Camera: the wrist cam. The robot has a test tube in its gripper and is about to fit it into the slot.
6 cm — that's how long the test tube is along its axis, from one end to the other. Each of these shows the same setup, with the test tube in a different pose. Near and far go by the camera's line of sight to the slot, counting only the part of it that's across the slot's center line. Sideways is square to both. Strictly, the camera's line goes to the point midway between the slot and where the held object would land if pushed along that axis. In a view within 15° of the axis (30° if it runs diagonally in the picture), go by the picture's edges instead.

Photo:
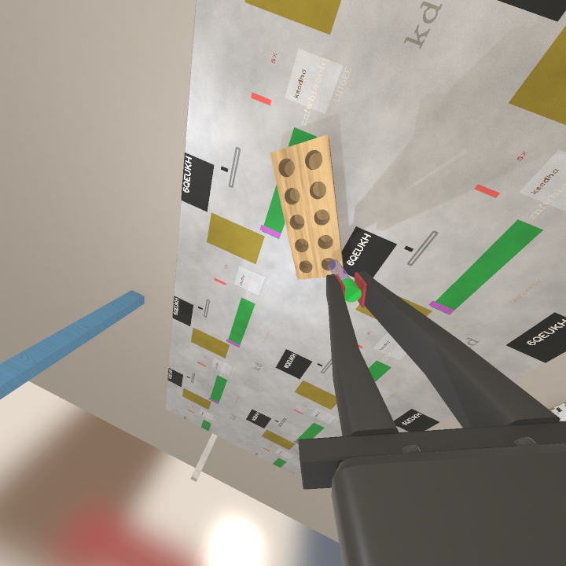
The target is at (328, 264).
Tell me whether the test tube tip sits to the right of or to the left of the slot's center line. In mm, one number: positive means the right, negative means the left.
+5.2
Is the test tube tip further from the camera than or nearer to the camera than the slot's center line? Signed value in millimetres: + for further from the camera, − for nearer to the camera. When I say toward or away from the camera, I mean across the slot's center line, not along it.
-4.7
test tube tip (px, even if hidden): (333, 264)
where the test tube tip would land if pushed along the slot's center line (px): (333, 260)
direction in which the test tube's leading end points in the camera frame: [-0.02, -0.46, 0.89]
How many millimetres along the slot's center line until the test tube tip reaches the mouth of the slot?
Hard to tell from this far: probably 0 to 15 mm. A closer look would settle it.

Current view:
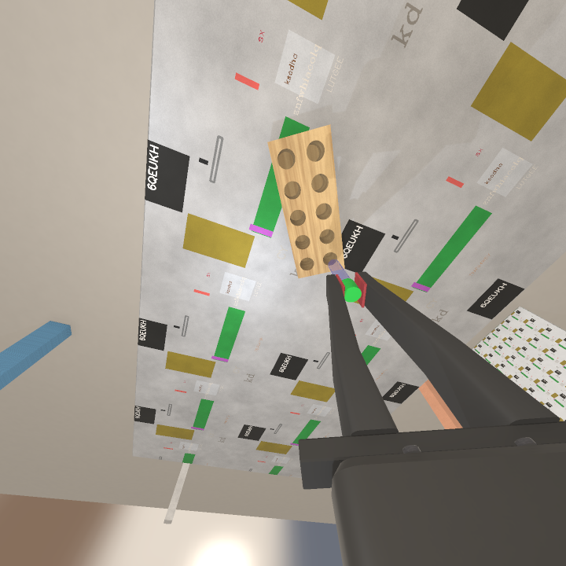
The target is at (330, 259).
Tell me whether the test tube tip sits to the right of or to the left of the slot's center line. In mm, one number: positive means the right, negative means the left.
+0.2
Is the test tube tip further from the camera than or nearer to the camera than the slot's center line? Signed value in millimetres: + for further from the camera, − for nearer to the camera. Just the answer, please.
+2.0
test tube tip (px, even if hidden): (333, 264)
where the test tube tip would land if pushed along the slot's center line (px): (331, 260)
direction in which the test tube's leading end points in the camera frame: [-0.02, -0.46, 0.89]
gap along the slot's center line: 10.3 mm

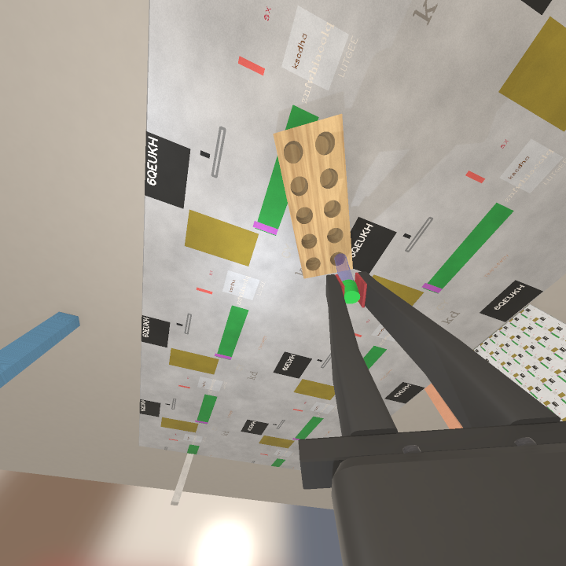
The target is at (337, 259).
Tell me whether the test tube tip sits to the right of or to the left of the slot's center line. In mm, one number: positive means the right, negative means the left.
+2.9
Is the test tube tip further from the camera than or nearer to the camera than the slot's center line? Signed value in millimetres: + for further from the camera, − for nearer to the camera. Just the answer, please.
-0.3
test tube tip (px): (340, 257)
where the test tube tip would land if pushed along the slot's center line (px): (340, 257)
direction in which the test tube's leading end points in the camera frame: [0.10, -0.60, 0.79]
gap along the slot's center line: 1.1 mm

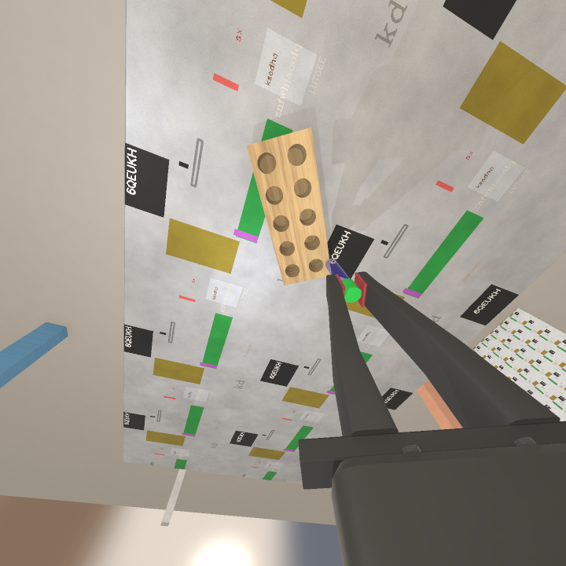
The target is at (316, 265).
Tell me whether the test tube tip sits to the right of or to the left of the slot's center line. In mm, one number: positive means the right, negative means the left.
+14.8
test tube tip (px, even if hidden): (330, 263)
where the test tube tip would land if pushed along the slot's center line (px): (330, 263)
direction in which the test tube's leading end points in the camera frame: [-0.07, -0.47, 0.88]
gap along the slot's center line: 0.9 mm

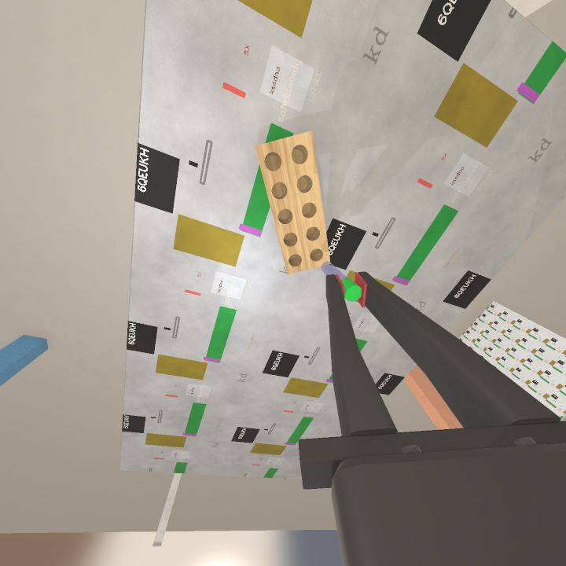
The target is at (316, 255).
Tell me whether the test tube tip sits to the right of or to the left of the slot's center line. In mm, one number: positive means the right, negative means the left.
+4.1
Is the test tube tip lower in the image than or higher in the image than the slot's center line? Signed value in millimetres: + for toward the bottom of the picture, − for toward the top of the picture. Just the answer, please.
+3.4
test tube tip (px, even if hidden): (326, 266)
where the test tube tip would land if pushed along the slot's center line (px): (319, 257)
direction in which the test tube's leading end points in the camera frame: [-0.16, -0.40, 0.90]
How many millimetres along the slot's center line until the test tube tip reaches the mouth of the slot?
Hard to tell from this far: probably 8 to 33 mm. A closer look would settle it.

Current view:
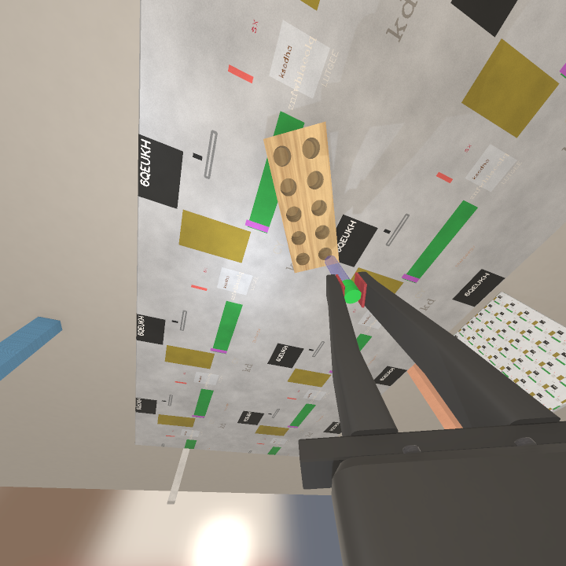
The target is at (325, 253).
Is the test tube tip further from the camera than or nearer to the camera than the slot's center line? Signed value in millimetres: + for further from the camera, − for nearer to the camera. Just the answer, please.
-1.7
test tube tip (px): (329, 260)
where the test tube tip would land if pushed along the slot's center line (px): (325, 252)
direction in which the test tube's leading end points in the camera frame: [-0.10, -0.55, 0.83]
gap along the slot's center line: 20.1 mm

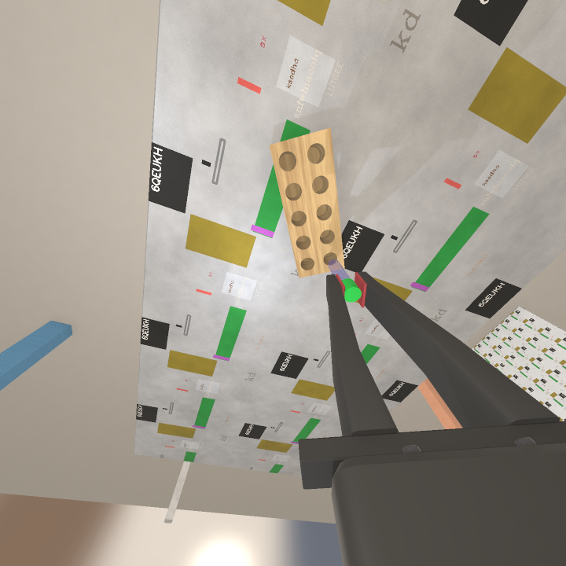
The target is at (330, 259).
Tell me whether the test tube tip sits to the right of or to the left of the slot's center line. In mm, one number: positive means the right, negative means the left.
0.0
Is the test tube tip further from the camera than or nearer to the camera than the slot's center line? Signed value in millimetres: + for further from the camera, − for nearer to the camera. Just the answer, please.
0.0
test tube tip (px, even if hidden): (333, 264)
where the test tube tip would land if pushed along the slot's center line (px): (330, 259)
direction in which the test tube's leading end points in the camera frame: [-0.02, -0.46, 0.89]
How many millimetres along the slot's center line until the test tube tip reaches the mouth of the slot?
Hard to tell from this far: probably 0 to 20 mm. A closer look would settle it.

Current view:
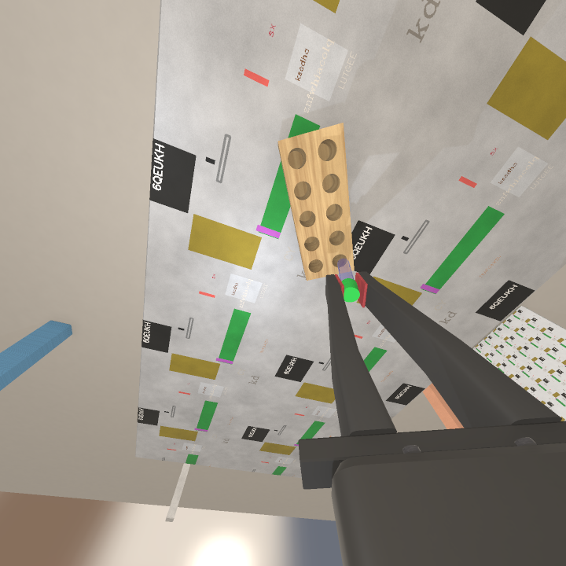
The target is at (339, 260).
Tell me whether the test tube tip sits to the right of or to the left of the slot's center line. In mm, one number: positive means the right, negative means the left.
+2.5
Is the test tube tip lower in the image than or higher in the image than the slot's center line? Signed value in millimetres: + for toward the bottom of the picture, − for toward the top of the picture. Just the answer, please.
+0.2
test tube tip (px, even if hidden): (343, 263)
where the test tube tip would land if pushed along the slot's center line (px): (341, 261)
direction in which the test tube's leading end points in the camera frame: [0.18, -0.47, 0.86]
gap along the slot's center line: 5.5 mm
